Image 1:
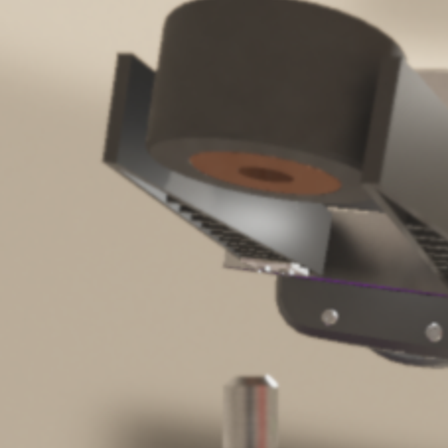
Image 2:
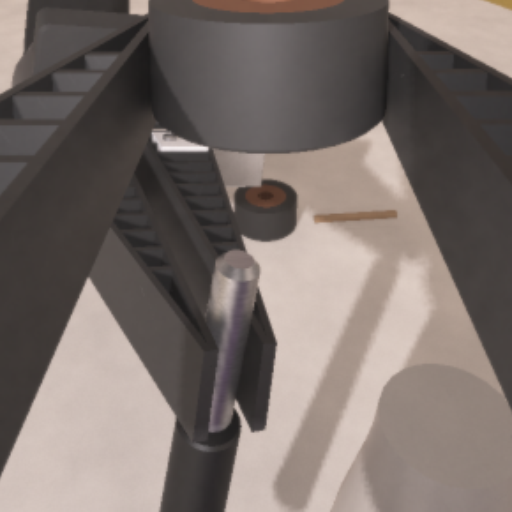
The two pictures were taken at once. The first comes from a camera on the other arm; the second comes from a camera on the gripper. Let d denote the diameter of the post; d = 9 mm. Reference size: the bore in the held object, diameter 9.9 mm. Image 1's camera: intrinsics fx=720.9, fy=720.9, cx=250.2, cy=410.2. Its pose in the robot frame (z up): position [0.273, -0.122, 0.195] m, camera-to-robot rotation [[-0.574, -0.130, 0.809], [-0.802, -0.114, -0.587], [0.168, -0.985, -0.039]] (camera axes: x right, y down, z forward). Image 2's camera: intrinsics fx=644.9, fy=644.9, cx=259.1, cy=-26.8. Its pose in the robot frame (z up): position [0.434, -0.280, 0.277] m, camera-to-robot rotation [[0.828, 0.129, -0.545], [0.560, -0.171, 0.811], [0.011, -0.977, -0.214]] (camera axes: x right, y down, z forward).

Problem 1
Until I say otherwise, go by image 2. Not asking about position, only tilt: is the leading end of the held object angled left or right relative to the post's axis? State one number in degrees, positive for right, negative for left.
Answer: 10
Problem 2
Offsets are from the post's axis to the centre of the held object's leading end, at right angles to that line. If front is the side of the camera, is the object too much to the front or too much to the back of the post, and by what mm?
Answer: Too much to the front, 6.0 mm.
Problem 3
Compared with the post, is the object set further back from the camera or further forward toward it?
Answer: Further forward
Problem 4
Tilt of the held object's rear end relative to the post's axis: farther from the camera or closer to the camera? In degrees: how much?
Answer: 0 degrees
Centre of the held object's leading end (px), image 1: [265, 175]
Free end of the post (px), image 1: [250, 376]
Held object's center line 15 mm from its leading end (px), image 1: [280, 83]
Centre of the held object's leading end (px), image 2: [268, 106]
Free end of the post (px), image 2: [239, 259]
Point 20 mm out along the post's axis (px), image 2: [257, 164]
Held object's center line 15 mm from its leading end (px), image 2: [268, 23]
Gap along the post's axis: 34.1 mm
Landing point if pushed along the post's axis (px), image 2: [236, 278]
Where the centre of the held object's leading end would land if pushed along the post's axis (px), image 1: [265, 377]
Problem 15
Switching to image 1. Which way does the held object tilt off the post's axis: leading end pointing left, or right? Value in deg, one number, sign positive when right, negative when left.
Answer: -9
